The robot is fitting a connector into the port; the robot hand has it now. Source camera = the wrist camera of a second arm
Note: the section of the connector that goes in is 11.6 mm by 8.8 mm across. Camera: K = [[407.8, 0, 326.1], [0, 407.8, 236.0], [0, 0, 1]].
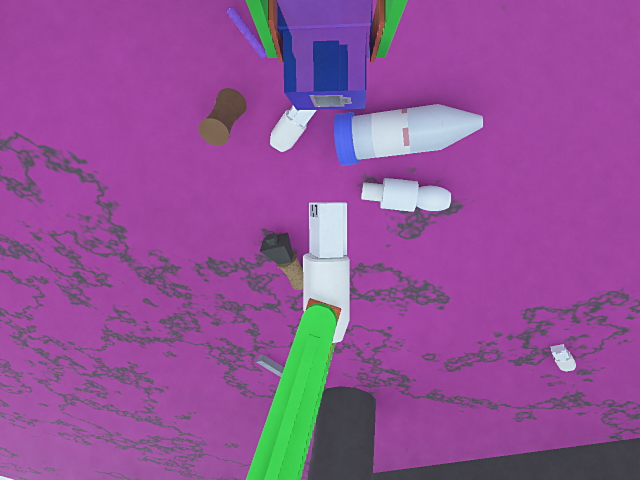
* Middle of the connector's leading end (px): (325, 202)
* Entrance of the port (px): (328, 101)
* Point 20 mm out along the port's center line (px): (328, 169)
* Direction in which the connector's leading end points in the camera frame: [-0.01, -1.00, -0.09]
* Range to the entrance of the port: 12.8 cm
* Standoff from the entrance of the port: 29.9 mm
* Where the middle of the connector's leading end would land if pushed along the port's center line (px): (324, 92)

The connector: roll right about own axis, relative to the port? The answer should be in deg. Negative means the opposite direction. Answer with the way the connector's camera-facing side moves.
21

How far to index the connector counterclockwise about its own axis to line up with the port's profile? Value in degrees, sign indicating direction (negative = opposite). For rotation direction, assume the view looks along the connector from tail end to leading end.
21

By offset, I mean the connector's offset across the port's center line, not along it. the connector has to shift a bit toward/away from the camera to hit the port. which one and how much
away, 9.9 mm

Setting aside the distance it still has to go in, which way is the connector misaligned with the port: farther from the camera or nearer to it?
Nearer

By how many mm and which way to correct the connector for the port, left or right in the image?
1.0 mm right
